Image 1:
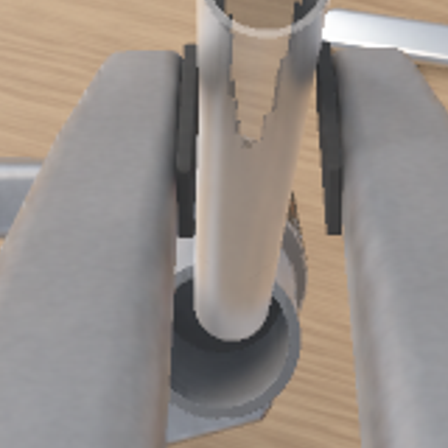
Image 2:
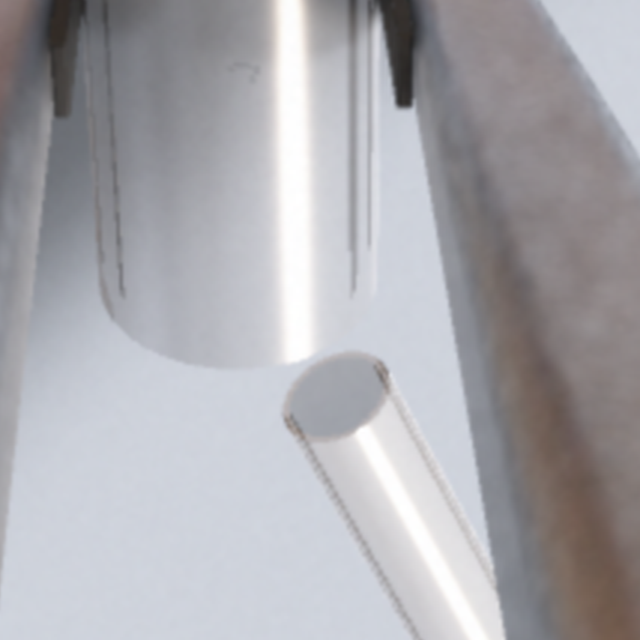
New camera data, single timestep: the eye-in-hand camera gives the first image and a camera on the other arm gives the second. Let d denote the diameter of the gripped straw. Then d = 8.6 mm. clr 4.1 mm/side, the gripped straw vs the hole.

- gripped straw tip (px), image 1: (231, 303)
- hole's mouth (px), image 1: (220, 339)
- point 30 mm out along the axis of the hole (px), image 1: (219, 401)
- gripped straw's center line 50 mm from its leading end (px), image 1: (241, 206)
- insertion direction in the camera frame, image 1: [-0.02, -0.06, 1.00]
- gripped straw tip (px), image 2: (336, 396)
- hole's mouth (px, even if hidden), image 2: (238, 274)
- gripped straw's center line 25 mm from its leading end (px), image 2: (451, 602)
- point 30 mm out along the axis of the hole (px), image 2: (246, 581)
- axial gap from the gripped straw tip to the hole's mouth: 13.5 mm
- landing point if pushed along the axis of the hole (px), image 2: (335, 253)
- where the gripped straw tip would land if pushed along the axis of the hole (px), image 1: (231, 281)
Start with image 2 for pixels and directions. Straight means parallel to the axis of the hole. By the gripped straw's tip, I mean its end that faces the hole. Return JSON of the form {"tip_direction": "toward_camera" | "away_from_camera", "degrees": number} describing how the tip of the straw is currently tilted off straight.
{"tip_direction": "toward_camera", "degrees": 4.1}
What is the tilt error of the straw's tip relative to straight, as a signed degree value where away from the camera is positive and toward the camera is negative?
-4.1°
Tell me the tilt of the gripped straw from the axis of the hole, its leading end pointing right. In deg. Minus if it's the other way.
-21.5
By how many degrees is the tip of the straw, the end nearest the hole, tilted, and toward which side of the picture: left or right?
21.5° to the left
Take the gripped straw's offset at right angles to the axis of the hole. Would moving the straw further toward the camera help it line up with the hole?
Yes
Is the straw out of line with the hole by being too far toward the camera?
No
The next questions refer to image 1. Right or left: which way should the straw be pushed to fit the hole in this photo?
It should be pushed to the left.
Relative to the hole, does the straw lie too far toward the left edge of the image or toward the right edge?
It lies too far toward the right edge.
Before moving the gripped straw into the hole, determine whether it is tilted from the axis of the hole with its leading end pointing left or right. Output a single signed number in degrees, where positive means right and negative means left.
-1.1
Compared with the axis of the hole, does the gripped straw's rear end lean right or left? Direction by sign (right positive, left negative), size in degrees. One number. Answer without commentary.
1.1
